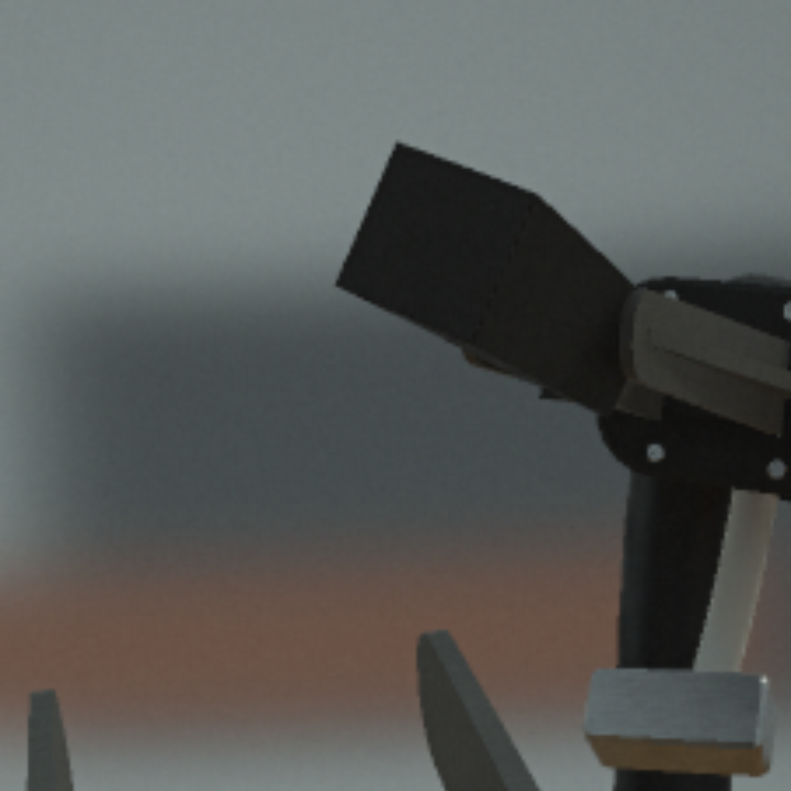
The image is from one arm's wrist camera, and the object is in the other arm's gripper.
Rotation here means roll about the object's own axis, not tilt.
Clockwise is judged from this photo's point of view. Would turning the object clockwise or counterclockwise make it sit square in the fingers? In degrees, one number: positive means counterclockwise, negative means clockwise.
18
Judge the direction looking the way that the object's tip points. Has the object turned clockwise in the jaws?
no
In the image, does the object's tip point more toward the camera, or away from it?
toward
